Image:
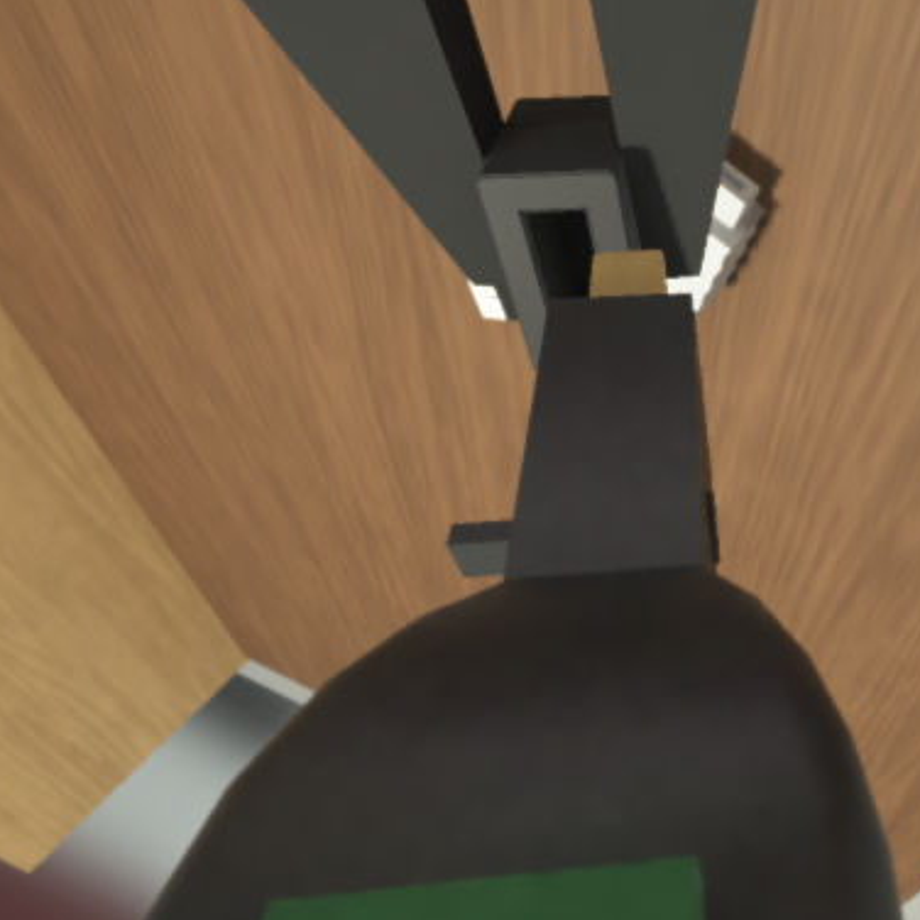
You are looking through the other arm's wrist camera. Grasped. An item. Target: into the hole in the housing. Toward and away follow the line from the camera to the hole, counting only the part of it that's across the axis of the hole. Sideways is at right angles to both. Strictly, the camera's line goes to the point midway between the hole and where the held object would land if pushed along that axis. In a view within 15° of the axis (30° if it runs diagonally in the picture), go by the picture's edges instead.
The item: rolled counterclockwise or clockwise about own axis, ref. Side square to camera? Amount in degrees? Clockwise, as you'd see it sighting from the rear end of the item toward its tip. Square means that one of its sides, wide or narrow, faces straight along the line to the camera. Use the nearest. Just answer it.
counterclockwise, 10°
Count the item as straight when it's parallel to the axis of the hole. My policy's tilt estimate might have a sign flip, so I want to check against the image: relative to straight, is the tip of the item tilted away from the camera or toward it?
The tip is tilted toward the camera.
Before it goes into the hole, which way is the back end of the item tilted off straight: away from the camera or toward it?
The back end is tilted 2° away from the camera.
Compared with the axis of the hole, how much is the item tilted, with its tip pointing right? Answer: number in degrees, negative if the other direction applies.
-3
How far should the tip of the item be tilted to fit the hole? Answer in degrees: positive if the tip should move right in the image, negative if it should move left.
+3°
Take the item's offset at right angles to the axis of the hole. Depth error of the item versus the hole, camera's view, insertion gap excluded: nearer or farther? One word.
nearer
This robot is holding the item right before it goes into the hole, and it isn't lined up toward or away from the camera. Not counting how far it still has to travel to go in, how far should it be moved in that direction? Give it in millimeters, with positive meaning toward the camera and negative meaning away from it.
-11 mm
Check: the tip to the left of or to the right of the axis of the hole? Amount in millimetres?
right, 8 mm
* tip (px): (642, 308)
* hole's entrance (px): (572, 284)
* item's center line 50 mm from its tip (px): (627, 780)
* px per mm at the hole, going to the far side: 7.3
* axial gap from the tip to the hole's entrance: 19 mm
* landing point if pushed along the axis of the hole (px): (653, 221)
